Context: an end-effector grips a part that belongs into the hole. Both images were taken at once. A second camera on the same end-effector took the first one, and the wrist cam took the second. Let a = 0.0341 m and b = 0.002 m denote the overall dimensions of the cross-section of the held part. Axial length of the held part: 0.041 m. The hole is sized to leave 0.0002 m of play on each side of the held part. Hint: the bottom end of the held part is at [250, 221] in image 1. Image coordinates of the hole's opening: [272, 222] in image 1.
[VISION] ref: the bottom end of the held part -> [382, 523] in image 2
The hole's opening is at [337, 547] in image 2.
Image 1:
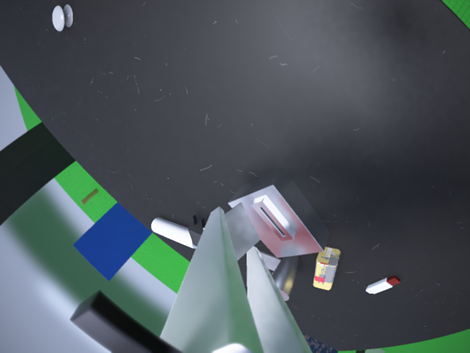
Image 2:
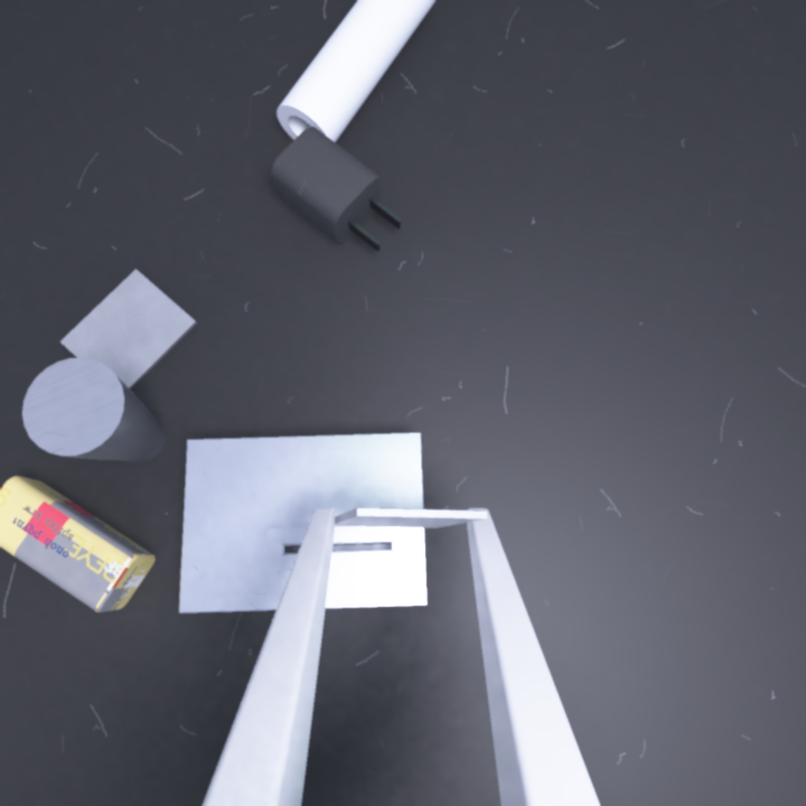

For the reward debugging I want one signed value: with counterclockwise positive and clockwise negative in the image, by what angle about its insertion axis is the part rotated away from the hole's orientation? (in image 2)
-2°
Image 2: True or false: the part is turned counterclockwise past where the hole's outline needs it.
False
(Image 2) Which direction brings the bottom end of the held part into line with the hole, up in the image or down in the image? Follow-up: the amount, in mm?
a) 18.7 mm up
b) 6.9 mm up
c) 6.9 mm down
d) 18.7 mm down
c
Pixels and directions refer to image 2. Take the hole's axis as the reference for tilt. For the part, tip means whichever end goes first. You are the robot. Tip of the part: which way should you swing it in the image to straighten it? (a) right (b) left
a
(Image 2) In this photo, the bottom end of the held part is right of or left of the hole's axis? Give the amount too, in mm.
right, 14.8 mm
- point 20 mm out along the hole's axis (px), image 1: [263, 240]
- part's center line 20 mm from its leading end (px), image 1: [234, 234]
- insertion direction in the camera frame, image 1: [0.47, -0.58, 0.66]
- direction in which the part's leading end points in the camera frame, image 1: [0.63, -0.35, 0.70]
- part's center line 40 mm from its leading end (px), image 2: [422, 513]
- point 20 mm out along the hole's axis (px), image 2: [331, 546]
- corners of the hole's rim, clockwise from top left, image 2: [284, 545], [390, 542], [391, 549], [283, 553]
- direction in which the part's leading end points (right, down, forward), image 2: [-0.28, 0.23, 0.93]
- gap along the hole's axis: 11.7 mm
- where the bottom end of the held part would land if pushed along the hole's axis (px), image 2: [383, 526]
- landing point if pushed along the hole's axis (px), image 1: [256, 211]
